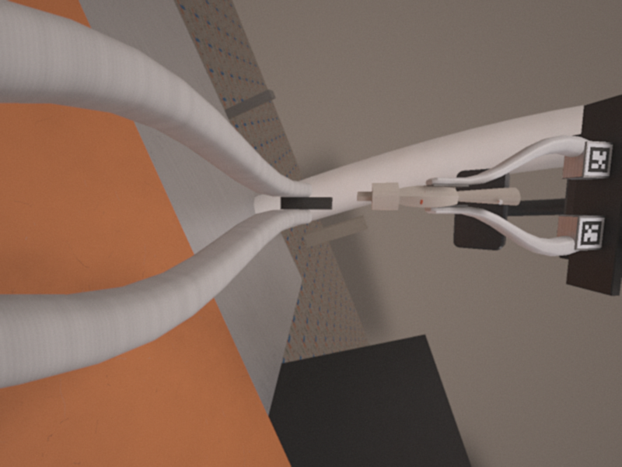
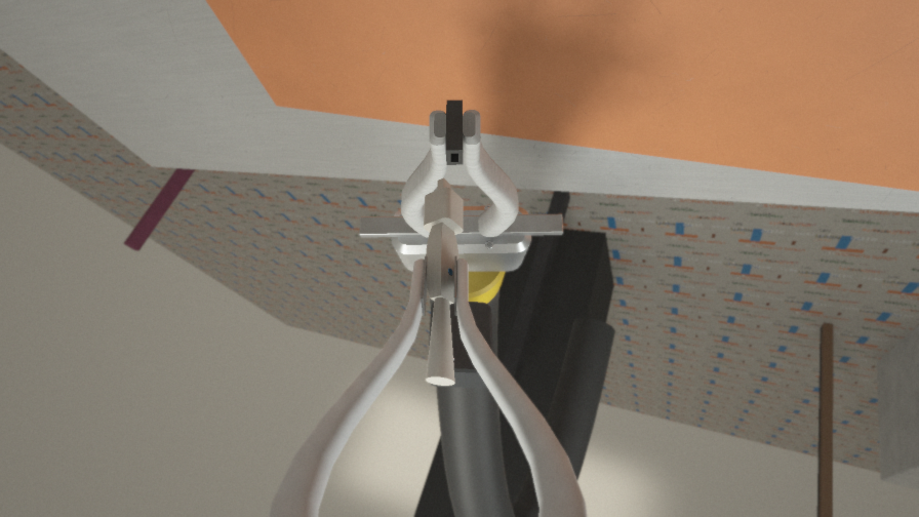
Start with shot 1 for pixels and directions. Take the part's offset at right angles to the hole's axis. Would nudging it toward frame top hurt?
Yes

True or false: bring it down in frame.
True

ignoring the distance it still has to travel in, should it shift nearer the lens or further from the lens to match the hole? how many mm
nearer the lens, 1.3 mm

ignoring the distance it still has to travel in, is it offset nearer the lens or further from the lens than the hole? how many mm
further from the lens, 1.3 mm

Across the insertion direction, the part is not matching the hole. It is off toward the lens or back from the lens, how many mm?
Back from the lens, 1.3 mm.
